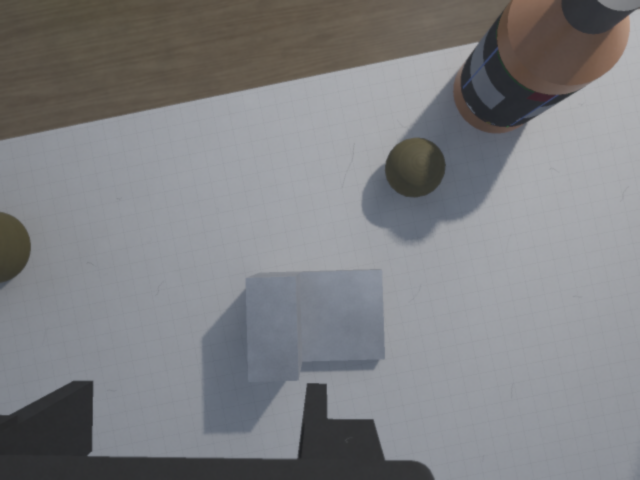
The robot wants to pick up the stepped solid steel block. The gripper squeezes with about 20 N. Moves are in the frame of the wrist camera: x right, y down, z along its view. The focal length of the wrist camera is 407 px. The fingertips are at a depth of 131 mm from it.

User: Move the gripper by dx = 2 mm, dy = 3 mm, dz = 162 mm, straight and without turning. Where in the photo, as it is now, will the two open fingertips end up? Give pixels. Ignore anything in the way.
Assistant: [221, 321] and [316, 322]

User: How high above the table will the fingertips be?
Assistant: -13 mm

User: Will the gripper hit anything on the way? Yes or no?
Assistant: Yes

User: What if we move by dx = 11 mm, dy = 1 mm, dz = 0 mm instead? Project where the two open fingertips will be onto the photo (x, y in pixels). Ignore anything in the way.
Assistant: [130, 417] and [342, 420]

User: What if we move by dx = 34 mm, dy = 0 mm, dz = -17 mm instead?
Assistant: [183, 440] and [428, 444]
